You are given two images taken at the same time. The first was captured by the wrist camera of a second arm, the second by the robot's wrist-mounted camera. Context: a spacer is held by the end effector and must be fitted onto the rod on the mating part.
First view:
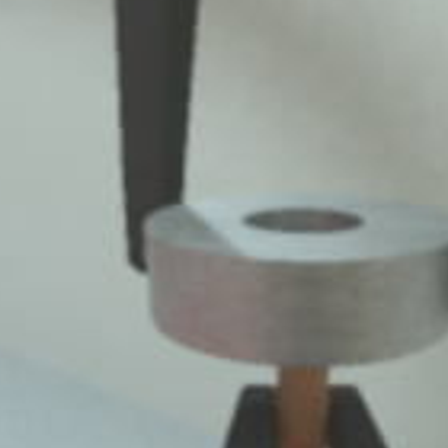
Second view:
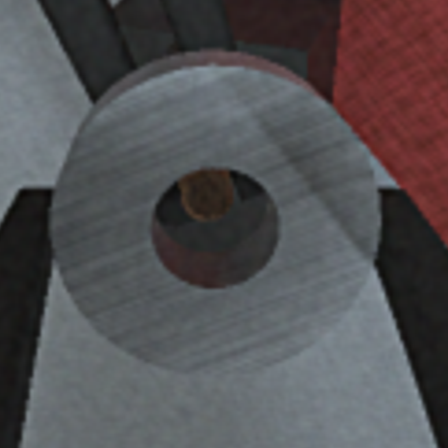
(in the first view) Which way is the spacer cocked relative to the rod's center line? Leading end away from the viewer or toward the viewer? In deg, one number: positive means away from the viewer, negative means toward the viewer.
0
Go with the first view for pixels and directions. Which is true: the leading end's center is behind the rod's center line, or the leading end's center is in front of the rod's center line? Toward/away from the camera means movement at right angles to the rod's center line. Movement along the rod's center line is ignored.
In front
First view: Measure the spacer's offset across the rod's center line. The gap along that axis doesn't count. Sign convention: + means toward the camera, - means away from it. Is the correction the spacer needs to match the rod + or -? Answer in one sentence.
The correction is -.
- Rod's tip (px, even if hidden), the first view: [303, 336]
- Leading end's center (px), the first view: [300, 310]
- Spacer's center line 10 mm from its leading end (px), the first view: [302, 245]
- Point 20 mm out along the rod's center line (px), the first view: [307, 209]
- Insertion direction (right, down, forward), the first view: [0.00, 0.91, 0.41]
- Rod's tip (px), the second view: [207, 198]
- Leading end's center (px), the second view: [209, 198]
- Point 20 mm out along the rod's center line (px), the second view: [215, 244]
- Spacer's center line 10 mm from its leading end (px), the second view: [213, 220]
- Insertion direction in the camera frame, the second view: [0.00, -0.29, 0.96]
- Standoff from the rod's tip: 4.9 mm
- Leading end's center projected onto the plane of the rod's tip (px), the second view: [208, 188]
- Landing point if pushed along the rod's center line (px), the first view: [299, 340]
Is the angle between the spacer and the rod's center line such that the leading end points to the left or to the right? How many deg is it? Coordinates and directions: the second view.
0 degrees
